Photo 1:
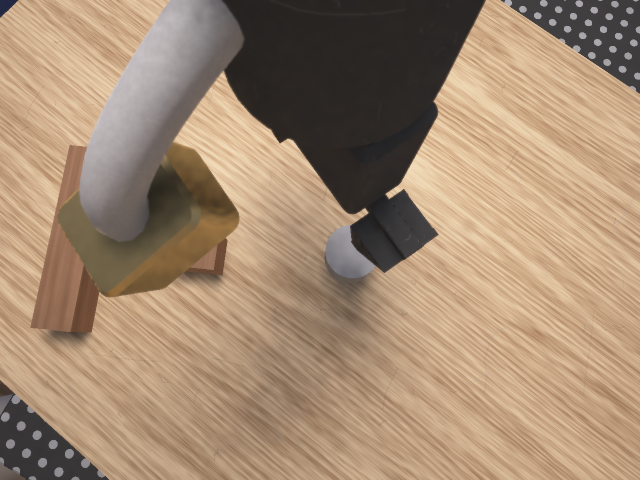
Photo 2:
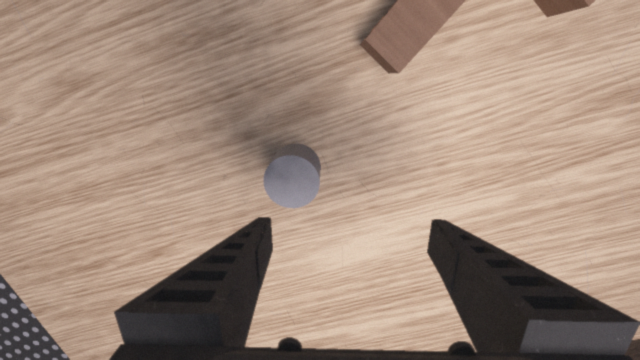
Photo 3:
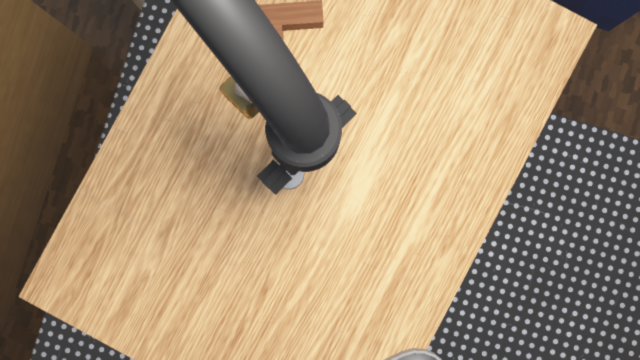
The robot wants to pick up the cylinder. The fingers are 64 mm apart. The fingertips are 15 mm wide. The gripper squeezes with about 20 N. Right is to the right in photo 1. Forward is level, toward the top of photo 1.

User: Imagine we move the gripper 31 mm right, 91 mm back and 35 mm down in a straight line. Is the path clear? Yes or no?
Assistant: Yes
